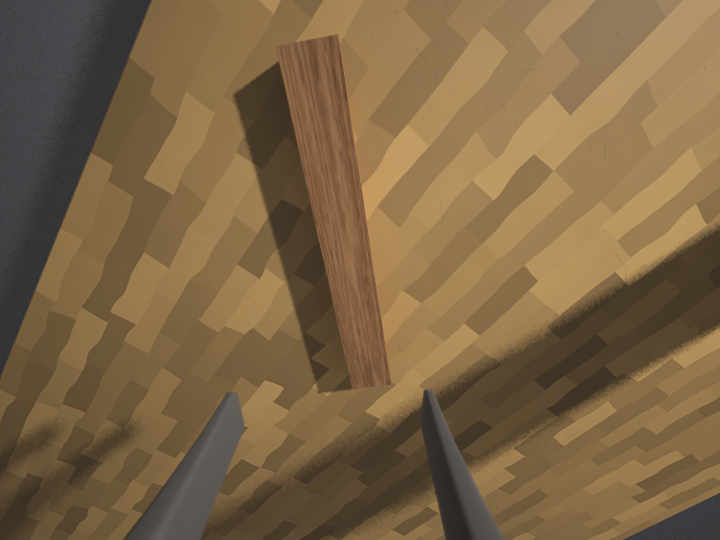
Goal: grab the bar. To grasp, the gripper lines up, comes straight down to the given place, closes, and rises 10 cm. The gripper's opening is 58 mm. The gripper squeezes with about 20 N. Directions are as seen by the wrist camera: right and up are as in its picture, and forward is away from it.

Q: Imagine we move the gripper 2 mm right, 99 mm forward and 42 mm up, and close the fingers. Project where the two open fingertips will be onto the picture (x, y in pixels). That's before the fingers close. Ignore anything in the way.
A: (305, 273) and (394, 271)

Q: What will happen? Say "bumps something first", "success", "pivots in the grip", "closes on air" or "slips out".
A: closes on air
